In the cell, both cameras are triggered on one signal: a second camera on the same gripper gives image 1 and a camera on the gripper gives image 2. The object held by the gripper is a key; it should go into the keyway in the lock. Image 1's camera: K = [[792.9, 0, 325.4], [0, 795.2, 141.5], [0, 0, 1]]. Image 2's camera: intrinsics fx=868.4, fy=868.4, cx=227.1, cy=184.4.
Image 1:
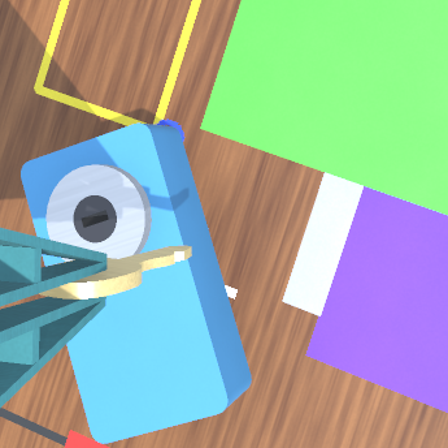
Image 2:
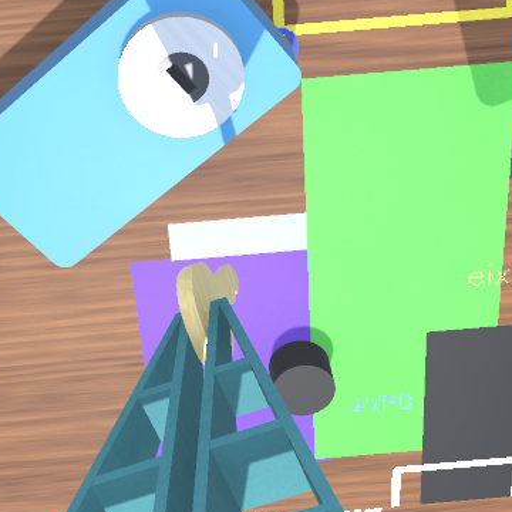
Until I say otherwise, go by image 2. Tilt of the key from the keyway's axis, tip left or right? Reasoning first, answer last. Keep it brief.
Tip at x=232, y=276
30 mm back along its center line: x=206, y=314
If it were straight, that would be at x=239, y=356
The difference has a component of 31.4 px left
At about 4.99 px/mm, that's 31.4 / 4.99 = 6.3 mm
Its rear end leans asin(6.3 / 30) = 12° that way, so its tip points right
Final answer: right

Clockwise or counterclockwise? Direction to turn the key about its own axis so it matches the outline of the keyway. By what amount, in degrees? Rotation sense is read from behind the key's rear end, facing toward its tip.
19° counterclockwise

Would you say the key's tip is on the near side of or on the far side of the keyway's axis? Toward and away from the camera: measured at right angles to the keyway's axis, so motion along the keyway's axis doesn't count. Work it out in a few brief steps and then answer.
Image 2: tip at x=232, y=276, keyway at x=181, y=79
Image 1: tip at x=188, y=250, keyway at x=94, y=218
Let g be the gap along the axis, d the offset away from image 2's camera, and s the offset to the right in image 2
s ≈ 9.8 mm
In image 2 it looks 45.5 mm out along the axis: 0.33 g + 0.94 d - 0.07 s = 45.5
In image 1 it looks -20.1 mm out along the axis: 0.48 g - 0.76 d - 0.43 s = -20.1
Solving: g = 28.7 mm, d = 39.0 mm
Final answer: far side

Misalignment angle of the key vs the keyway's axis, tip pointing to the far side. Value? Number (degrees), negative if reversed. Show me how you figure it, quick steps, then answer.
Tip at x=232, y=276
30 mm back along its center line: x=206, y=314
If it were straight, that would be at x=239, y=356
The difference has a component of 37.2 px to the near side
At about 4.09 px/mm, that's 37.2 / 4.09 = 9.1 mm
Its rear end leans asin(9.1 / 30) = 18° that way, so its tip points to the far side
Final answer: 18
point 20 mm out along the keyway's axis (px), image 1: x=56, y=224
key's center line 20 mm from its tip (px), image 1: x=124, y=267
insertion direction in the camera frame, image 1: [0.21, 0.02, 0.98]
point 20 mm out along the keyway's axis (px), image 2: x=180, y=108
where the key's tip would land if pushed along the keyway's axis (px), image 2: x=227, y=218
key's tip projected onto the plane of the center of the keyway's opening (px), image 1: x=228, y=238

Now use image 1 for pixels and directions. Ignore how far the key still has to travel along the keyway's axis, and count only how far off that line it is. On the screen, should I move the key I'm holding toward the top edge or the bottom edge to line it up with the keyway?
top

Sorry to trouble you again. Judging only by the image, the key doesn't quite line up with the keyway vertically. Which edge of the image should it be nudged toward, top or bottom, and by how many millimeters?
Top, 12.9 mm
